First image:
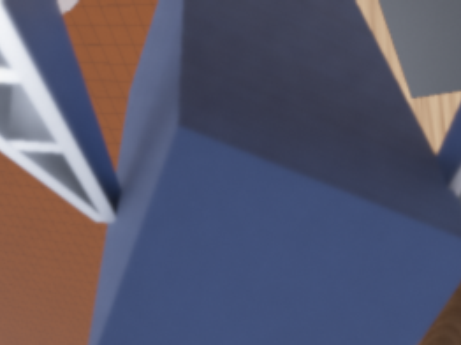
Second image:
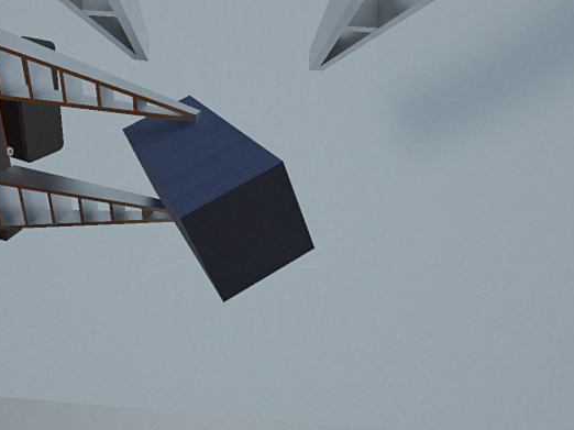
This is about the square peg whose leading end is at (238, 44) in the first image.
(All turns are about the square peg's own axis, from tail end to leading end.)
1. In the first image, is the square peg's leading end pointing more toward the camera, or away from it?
away

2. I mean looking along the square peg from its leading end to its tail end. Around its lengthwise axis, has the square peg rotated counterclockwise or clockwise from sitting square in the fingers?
counterclockwise
